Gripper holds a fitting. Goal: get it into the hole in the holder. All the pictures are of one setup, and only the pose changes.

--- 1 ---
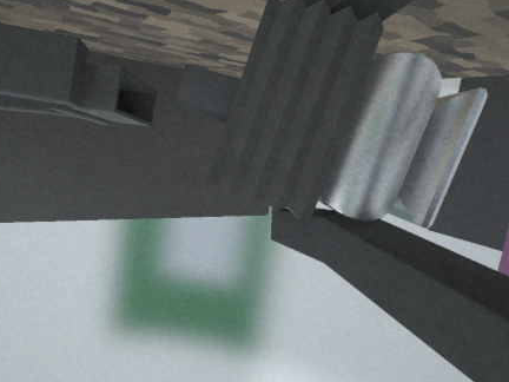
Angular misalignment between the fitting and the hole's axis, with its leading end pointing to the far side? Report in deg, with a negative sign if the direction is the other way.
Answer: -7
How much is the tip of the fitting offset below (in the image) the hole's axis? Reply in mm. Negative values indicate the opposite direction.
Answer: -5.0
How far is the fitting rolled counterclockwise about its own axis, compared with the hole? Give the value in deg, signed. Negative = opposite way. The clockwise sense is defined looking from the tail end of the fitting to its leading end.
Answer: 2
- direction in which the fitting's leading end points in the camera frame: [-0.94, -0.32, 0.14]

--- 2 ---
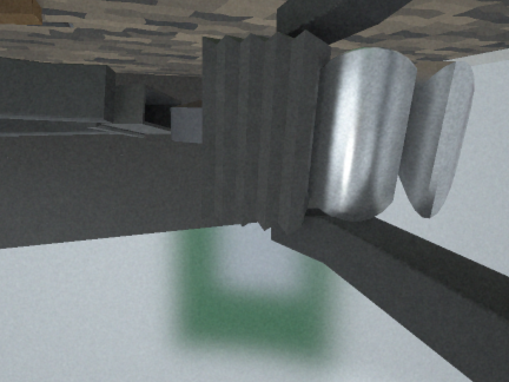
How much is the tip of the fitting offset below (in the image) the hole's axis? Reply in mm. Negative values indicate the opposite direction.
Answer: 2.3
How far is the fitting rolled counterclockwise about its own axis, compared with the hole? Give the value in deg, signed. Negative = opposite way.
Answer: 17
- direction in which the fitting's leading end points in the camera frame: [-0.90, -0.11, 0.43]

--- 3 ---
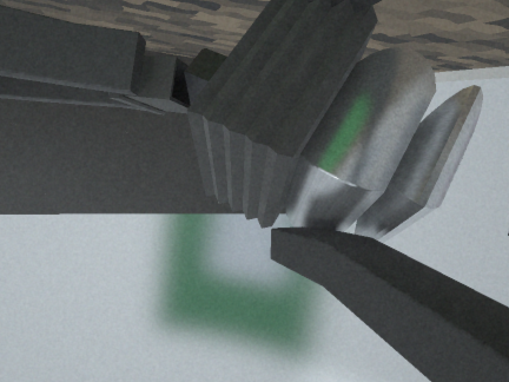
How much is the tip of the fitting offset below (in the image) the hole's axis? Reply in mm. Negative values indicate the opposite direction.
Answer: -0.6
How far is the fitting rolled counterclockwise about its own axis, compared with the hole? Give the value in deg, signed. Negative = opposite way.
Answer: -28
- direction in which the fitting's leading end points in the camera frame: [-0.80, -0.46, 0.37]

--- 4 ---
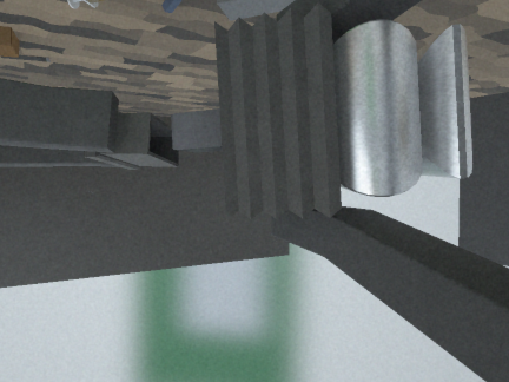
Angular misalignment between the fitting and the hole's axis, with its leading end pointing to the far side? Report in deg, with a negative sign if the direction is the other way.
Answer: -5
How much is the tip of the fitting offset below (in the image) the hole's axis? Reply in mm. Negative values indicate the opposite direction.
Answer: -2.6
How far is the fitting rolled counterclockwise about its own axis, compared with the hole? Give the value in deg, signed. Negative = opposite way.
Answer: 8
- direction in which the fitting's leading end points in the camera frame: [-0.96, 0.06, 0.27]

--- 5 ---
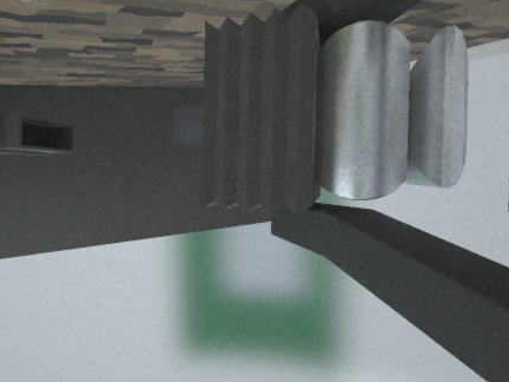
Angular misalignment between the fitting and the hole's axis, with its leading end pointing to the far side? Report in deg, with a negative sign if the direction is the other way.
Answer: 0
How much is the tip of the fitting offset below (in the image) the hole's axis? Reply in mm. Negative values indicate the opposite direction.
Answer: 0.0
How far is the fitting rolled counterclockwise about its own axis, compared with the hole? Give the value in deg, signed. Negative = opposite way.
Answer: 0
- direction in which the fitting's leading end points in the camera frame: [-0.90, -0.02, 0.43]

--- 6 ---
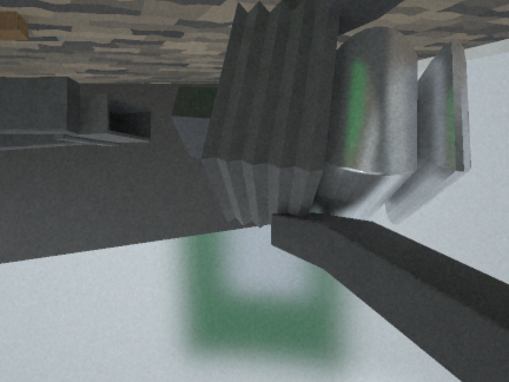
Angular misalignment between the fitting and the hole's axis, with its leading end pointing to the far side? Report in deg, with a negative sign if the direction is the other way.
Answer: -6
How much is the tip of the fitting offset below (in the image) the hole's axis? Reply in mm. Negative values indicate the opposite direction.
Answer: 2.8
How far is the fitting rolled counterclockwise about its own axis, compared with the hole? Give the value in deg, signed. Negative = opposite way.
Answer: -23
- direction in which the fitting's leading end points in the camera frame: [-0.94, -0.13, 0.33]

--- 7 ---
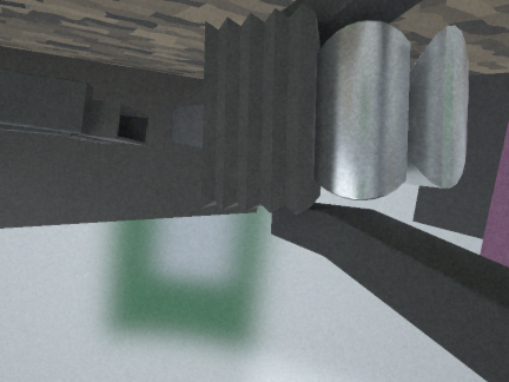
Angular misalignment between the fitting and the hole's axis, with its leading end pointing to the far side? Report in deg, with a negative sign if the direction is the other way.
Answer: 9
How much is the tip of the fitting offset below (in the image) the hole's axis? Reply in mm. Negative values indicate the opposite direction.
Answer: -0.8
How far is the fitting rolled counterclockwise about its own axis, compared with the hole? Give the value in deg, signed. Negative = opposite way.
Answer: 0
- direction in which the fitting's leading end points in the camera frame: [-0.90, -0.02, 0.43]

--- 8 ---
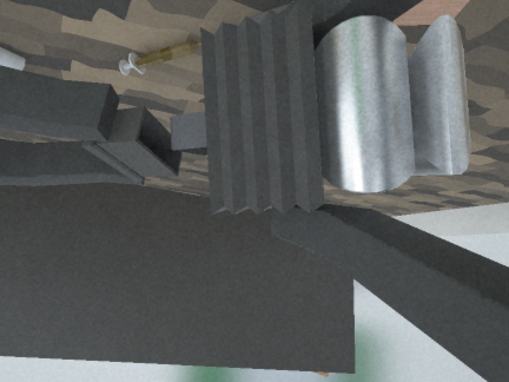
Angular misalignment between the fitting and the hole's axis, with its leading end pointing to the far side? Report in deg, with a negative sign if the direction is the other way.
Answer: -6
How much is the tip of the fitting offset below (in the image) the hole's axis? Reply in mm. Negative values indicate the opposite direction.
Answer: -1.7
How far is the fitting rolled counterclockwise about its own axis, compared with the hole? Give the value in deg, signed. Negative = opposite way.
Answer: 22
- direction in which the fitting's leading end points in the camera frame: [-0.91, 0.06, 0.41]
